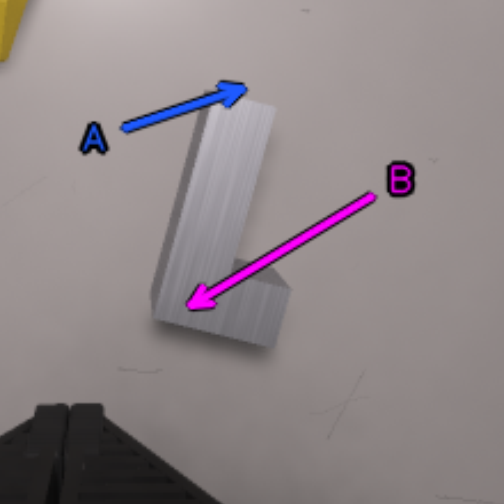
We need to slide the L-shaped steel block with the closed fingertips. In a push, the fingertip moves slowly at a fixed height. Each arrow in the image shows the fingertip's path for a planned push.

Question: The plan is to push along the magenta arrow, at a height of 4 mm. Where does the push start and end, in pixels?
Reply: From (371, 196) to (191, 305)

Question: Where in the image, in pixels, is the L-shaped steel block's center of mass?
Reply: (216, 226)

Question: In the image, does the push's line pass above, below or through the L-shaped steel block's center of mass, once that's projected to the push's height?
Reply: Below it

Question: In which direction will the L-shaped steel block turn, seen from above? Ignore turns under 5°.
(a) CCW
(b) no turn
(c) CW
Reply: c
